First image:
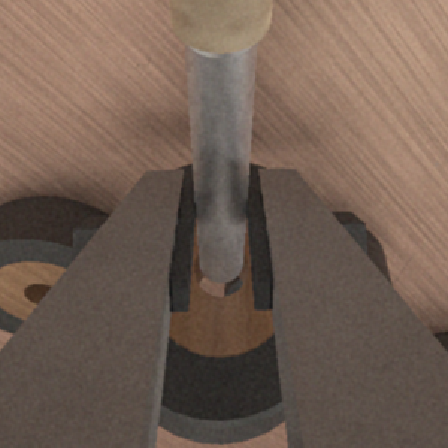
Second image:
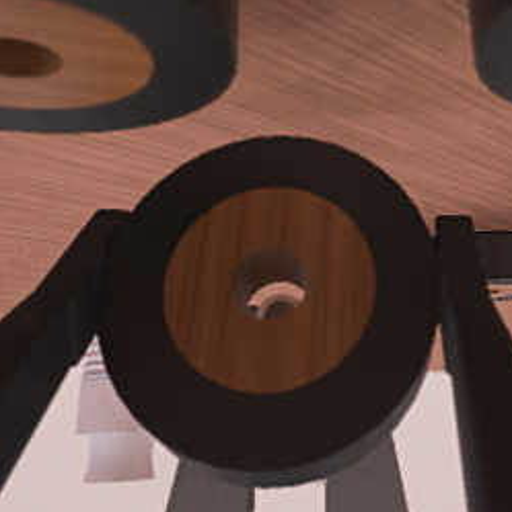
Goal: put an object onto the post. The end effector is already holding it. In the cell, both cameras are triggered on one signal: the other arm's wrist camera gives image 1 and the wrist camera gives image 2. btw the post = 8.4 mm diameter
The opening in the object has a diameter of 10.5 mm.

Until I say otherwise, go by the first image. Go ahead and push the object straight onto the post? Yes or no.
Yes. It's lined up and straight, so push it straight on.
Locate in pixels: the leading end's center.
(221, 267)
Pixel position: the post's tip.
(221, 263)
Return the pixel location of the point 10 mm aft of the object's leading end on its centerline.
(221, 287)
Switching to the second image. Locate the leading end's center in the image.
(279, 315)
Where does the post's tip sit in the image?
(280, 316)
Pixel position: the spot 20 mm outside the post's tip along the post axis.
(266, 267)
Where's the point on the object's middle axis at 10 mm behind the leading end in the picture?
(272, 292)
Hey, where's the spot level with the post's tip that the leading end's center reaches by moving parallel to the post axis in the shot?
(280, 317)
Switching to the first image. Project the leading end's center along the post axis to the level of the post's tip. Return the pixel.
(221, 264)
